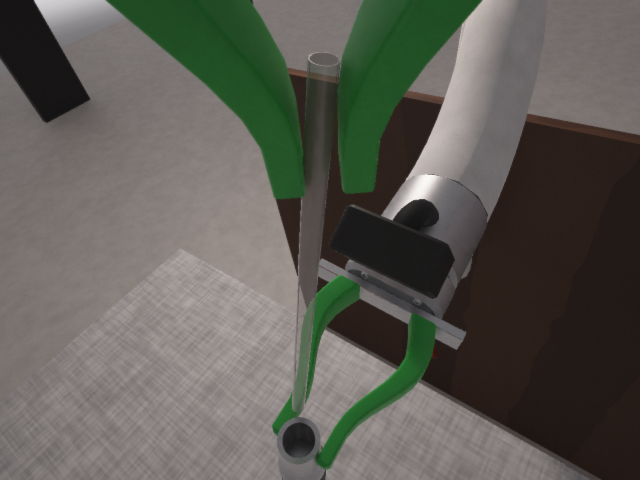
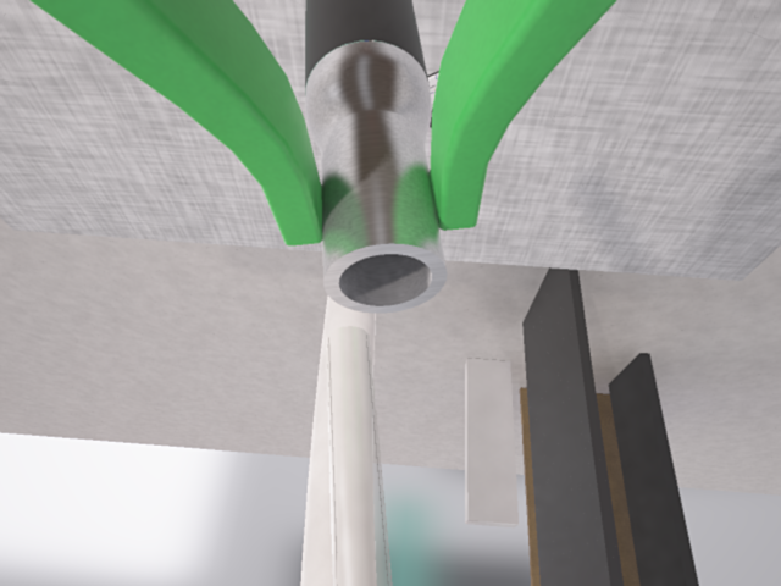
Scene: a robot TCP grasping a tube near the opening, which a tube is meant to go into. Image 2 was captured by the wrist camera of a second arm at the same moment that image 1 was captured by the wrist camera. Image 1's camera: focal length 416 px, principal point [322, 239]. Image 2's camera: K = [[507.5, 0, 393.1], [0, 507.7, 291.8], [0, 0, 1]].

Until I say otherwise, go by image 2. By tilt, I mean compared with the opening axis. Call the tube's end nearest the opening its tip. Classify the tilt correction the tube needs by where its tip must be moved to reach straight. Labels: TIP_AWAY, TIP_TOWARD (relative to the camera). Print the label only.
TIP_TOWARD

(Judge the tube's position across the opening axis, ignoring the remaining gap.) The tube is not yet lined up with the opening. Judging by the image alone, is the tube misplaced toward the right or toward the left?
Toward the left

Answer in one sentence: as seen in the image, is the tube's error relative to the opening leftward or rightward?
Its error is leftward.

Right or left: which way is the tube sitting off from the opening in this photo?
left

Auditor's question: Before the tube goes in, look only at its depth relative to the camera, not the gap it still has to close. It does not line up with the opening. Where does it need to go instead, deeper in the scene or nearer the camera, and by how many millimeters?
Deeper in the scene, 9 mm
